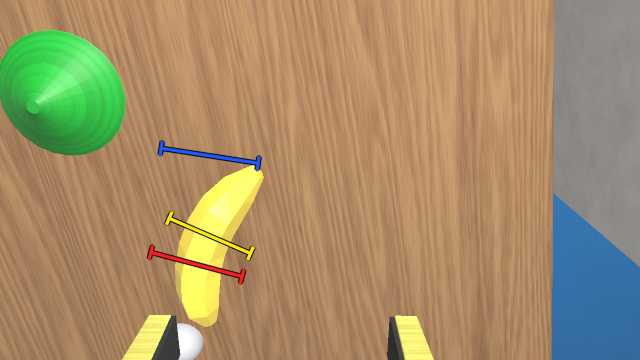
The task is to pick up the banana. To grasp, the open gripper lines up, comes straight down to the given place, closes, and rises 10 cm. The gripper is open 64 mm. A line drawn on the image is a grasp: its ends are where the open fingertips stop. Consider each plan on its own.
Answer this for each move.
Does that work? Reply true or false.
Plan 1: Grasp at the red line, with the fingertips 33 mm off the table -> false
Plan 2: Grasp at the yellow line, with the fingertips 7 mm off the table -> true
